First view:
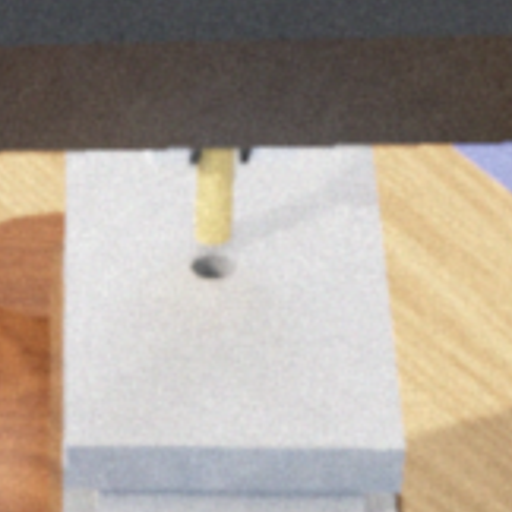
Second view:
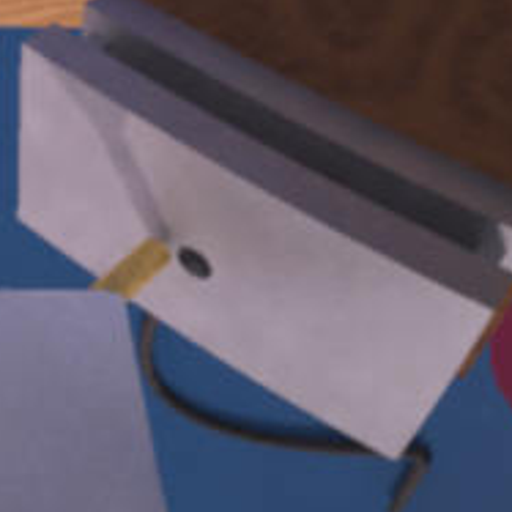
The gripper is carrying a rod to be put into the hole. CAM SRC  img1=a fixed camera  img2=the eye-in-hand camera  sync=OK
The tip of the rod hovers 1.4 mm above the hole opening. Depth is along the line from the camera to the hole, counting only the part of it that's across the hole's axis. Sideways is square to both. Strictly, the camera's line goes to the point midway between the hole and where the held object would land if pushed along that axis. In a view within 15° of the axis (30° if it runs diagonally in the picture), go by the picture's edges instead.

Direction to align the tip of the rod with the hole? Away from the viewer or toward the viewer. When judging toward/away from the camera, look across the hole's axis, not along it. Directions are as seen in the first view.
toward
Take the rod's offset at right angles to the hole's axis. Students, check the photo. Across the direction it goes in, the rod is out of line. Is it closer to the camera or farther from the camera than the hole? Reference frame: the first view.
Farther
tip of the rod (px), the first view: [213, 234]
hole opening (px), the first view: [213, 267]
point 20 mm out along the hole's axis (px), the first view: [219, 112]
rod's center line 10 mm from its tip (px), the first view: [216, 158]
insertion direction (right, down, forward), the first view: [0.07, 0.80, 0.59]
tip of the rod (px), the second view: [157, 251]
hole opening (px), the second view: [194, 263]
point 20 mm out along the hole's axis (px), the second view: [80, 367]
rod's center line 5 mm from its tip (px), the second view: [130, 275]
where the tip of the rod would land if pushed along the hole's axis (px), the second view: [164, 244]
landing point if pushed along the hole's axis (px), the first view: [212, 245]
